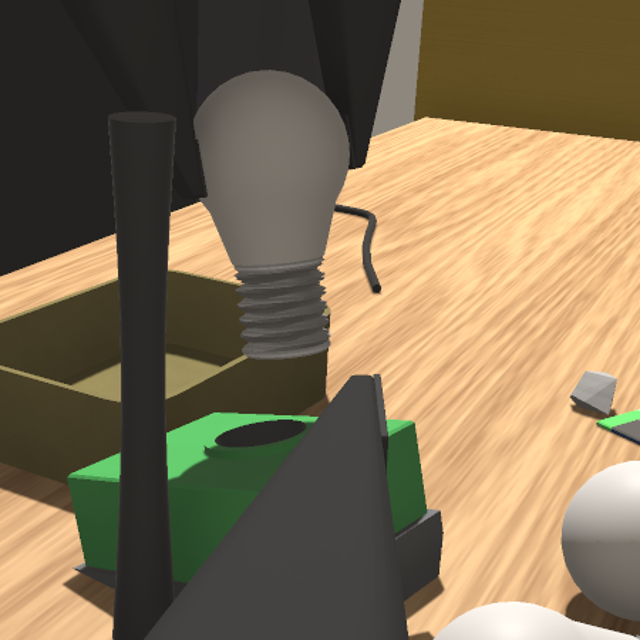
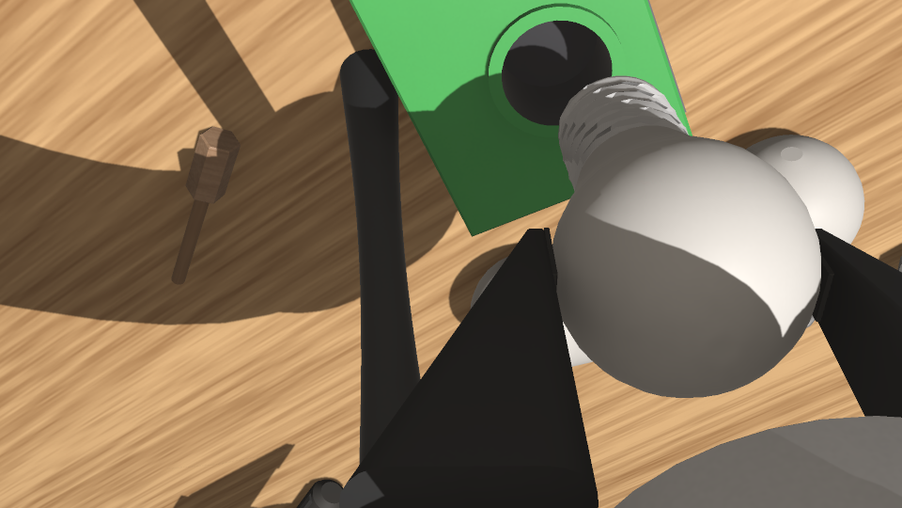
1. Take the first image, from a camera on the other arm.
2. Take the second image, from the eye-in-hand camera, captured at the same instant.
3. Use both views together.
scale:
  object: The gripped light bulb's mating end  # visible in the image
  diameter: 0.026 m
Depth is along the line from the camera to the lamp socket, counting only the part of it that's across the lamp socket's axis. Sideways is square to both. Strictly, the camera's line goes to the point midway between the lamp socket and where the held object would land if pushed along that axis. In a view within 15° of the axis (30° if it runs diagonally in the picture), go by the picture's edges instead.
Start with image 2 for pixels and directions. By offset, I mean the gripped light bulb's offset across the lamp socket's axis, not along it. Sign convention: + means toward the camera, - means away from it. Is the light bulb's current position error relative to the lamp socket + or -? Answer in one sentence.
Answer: The error is -.
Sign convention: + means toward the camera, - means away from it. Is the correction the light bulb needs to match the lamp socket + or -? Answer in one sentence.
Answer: The correction is +.
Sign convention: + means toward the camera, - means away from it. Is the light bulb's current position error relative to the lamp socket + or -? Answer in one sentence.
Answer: The error is -.
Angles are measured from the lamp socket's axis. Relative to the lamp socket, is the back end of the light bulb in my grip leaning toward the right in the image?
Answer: Yes
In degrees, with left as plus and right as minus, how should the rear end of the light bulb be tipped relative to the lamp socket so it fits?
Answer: +3°
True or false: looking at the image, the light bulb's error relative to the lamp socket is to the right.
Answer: True
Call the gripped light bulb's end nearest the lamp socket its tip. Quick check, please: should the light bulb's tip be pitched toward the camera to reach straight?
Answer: No
